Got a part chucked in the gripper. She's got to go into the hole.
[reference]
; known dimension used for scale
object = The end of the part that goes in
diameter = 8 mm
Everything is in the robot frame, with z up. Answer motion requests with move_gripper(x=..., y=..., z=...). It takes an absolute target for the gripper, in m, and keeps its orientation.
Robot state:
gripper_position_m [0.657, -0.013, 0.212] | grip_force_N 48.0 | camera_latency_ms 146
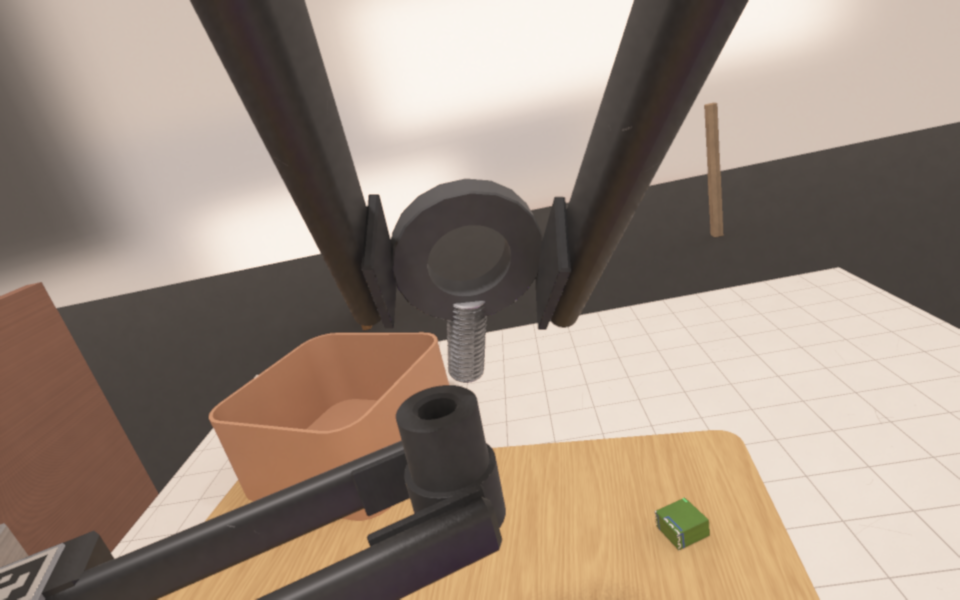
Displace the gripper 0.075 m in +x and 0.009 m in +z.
move_gripper(x=0.732, y=-0.013, z=0.221)
